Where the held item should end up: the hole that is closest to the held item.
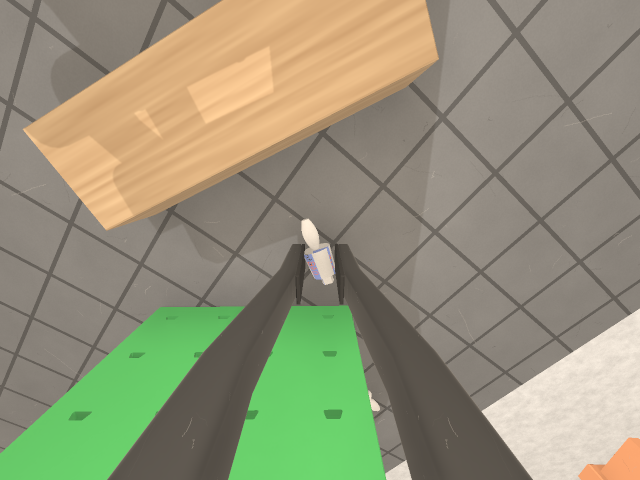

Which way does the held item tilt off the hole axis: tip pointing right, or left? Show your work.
Tip at (328, 282)
30 mm back along its center line: (311, 236)
If it were straight, that would be at (328, 233)
The difference has a component of 17.7 px left
At about 1.9 px/mm, that's 17.7 / 1.9 = 9.3 mm
Its back end leans asin(9.3 / 30) = 18° that way, so its tip points right
Final answer: right

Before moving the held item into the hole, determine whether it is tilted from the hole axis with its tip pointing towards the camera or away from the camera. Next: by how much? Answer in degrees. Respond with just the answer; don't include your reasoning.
away, 1°

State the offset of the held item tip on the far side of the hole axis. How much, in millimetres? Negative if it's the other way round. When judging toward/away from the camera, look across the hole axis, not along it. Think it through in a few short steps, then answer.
Tip at (328, 282), hole at (328, 316)
Gap along the axis ≈ 24.6 mm
Pushed straight in, it lands at (328, 318)
Its miss has a component of 1.5 px towards the camera
Scale that way ≈ 1.09 px/mm
Offset = 1.5 / 1.09 = 1.4 mm
Final answer: -1.4
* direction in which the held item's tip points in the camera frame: [0.32, 0.89, 0.33]
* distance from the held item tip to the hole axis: 1.4 mm
